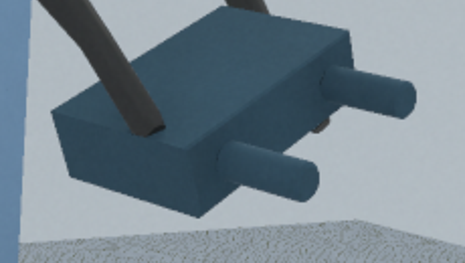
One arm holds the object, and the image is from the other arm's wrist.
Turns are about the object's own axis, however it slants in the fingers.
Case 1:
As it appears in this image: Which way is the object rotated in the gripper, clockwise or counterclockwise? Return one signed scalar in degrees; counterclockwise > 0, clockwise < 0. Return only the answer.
27.0

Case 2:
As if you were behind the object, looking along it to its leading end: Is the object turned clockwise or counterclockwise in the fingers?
clockwise

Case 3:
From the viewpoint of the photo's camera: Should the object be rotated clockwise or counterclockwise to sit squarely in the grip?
clockwise

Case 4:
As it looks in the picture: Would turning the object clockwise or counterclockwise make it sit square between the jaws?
clockwise
